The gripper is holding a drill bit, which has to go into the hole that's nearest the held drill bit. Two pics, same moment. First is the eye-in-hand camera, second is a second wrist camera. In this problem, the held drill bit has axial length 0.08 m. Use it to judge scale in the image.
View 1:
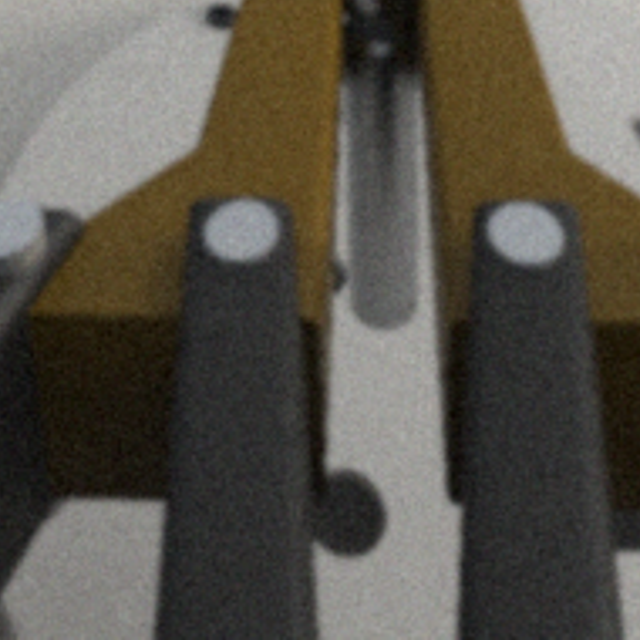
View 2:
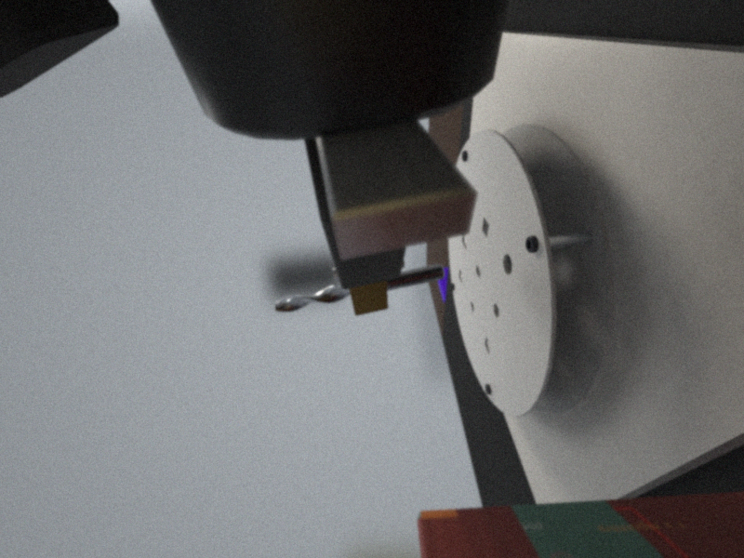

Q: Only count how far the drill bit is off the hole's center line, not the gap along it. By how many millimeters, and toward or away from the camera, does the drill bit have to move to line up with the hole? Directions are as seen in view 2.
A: 0.6 mm away from the camera.
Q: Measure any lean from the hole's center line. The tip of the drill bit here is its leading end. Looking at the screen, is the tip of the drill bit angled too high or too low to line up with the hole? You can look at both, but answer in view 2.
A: Too high
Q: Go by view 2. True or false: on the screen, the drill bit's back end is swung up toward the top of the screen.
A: False
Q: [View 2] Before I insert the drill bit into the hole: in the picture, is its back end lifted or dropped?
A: Dropped
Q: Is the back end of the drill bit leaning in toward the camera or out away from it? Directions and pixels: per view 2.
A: toward
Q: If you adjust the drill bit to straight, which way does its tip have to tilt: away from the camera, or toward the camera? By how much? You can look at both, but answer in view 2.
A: Toward the camera, 7.7 degrees
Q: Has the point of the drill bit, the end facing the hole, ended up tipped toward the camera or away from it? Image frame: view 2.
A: Away from it
